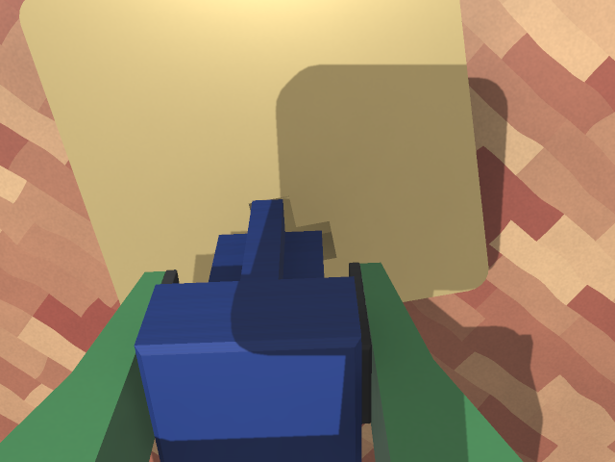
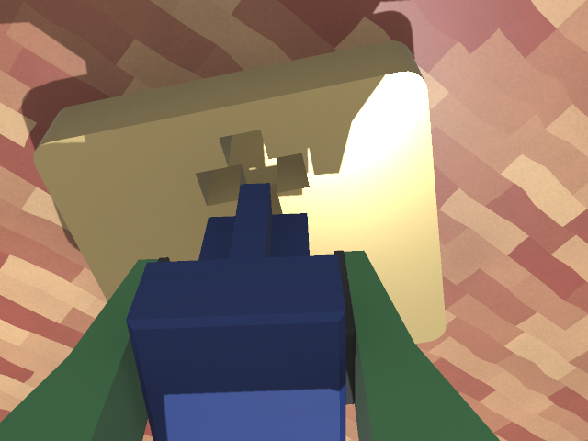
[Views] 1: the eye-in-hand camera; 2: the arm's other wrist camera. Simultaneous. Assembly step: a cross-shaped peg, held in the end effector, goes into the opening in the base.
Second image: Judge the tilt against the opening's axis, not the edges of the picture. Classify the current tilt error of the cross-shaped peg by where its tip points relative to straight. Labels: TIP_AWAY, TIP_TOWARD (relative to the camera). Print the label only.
TIP_AWAY
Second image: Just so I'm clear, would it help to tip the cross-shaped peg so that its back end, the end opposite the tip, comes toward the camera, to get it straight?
No
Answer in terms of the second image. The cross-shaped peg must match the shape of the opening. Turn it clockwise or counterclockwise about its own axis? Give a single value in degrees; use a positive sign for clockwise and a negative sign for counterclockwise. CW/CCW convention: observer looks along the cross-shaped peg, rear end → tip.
-9
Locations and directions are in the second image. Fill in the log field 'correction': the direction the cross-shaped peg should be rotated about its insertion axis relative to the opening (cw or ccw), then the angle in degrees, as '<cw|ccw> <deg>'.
ccw 9
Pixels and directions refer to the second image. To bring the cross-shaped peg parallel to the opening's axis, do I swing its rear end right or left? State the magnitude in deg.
Right, 2 deg
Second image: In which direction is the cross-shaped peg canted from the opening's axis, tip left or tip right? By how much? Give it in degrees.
Right, 2 deg
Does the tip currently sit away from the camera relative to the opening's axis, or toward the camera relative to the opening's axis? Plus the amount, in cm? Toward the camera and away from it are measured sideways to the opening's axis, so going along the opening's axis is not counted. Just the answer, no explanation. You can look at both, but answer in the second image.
Away, 0.6 cm
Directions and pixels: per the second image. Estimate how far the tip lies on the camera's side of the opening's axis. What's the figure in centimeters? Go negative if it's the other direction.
-0.6
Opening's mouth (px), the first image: (280, 249)
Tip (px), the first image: (271, 242)
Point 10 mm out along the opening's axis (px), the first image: (278, 267)
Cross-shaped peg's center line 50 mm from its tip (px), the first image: (257, 413)
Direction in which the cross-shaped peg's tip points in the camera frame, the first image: [-0.01, -0.49, 0.87]
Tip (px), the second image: (259, 225)
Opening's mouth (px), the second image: (253, 180)
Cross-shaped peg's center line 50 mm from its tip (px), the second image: (245, 386)
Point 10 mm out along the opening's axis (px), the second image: (251, 205)
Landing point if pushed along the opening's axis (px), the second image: (259, 200)
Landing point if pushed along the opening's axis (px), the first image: (274, 226)
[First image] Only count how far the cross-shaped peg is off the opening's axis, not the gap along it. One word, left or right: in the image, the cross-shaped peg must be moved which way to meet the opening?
right
